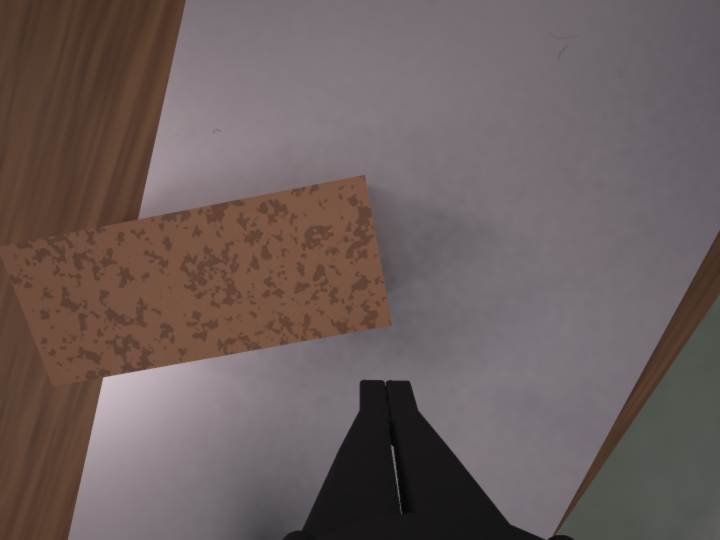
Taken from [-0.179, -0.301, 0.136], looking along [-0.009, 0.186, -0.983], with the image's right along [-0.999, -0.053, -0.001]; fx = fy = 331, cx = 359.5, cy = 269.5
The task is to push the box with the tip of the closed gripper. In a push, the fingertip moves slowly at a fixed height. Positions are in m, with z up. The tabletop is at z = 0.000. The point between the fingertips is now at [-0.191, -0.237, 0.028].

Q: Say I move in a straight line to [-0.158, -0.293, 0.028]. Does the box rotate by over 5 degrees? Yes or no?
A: Yes
